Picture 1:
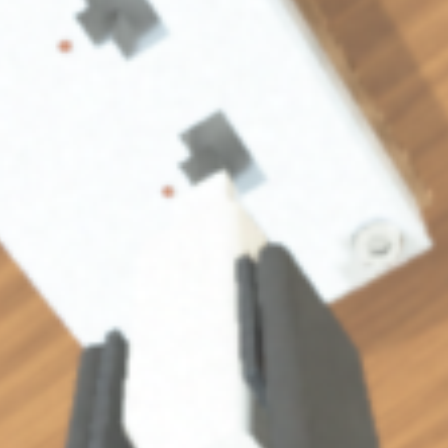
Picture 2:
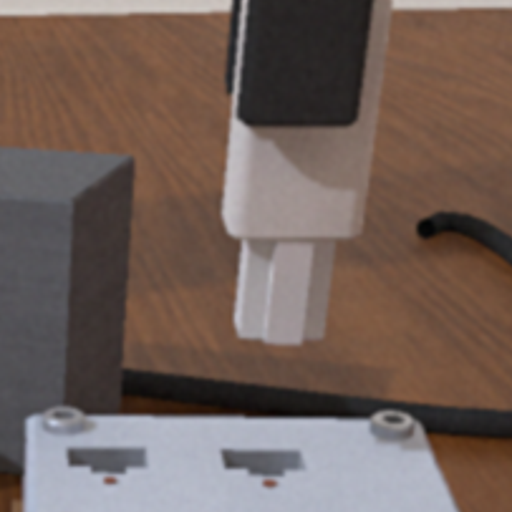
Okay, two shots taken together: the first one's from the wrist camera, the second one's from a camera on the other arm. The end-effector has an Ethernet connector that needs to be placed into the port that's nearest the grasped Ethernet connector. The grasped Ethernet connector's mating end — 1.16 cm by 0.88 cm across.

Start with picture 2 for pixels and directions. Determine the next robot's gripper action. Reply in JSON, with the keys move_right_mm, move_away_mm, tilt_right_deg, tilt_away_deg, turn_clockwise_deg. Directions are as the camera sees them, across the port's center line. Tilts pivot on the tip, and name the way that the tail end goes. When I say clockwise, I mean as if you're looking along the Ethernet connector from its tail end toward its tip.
{"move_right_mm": 0.0, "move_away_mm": 0.0, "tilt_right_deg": 0, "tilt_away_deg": 0, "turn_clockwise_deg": 0}
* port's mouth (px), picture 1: (223,158)
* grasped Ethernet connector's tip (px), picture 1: (226,224)
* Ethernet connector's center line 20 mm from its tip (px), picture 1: (230,310)
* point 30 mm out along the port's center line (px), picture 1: (228,264)
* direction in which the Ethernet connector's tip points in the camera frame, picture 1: [-0.01, -0.45, 0.89]
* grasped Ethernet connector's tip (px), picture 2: (278,330)
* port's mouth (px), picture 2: (262,459)
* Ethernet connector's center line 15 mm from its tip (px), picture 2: (290,227)
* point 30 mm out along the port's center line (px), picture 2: (285,262)
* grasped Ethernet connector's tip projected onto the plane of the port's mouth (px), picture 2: (263,459)
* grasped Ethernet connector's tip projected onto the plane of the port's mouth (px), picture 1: (223,158)
